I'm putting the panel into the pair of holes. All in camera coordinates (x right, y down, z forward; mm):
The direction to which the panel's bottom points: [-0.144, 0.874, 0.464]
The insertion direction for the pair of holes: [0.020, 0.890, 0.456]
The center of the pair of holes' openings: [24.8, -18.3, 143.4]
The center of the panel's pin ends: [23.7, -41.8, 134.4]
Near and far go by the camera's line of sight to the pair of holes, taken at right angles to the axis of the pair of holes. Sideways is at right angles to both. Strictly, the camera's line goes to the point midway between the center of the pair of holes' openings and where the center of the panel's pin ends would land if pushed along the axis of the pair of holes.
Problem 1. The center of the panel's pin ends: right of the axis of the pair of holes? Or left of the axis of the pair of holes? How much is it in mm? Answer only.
left, 1.1 mm
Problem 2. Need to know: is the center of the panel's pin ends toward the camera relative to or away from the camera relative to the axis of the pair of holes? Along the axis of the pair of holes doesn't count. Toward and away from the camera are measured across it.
away
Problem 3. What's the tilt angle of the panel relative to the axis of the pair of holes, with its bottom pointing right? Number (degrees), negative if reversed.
-9
